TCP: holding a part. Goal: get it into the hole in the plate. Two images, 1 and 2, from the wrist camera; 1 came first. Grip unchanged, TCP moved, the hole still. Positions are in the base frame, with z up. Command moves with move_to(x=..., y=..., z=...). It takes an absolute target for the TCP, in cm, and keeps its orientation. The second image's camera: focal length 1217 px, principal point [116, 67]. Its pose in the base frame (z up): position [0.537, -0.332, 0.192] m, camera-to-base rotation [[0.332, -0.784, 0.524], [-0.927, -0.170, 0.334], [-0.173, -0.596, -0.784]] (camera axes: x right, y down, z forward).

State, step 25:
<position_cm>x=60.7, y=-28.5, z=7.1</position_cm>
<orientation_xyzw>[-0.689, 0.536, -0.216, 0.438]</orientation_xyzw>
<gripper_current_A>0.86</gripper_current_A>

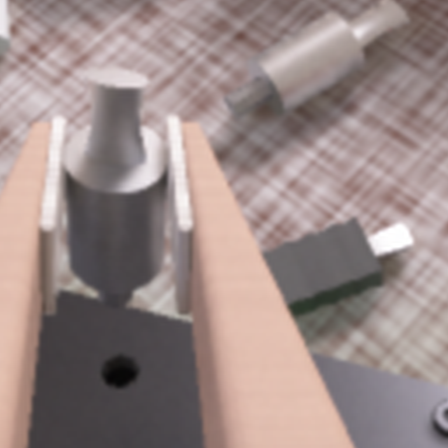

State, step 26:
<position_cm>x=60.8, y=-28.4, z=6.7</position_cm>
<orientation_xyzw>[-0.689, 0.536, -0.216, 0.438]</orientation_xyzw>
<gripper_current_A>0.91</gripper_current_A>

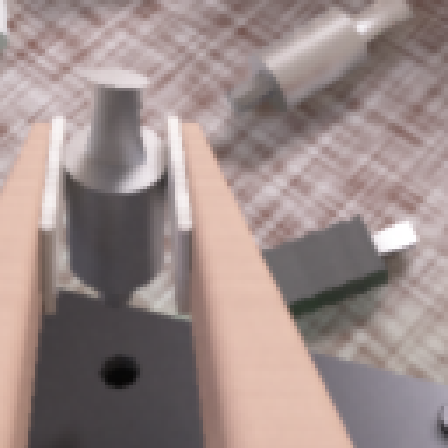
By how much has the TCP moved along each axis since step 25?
x=0.1, y=0.1, z=-0.4

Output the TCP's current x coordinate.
60.8 cm
